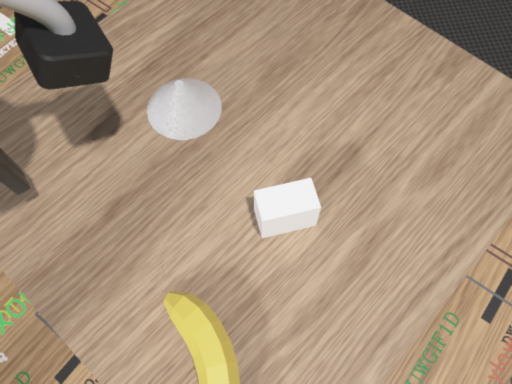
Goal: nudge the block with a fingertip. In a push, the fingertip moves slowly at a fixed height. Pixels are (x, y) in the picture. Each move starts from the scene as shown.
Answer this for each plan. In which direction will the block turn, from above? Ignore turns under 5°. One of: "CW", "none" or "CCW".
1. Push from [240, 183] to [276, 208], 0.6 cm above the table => CCW
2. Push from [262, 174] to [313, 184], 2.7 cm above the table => CW
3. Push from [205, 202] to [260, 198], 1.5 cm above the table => CW
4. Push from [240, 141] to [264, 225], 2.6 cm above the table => CCW
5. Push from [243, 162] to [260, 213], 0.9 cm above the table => CCW
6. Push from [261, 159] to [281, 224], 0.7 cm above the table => CCW
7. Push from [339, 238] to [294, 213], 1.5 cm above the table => CCW
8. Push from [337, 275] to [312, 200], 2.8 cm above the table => CCW
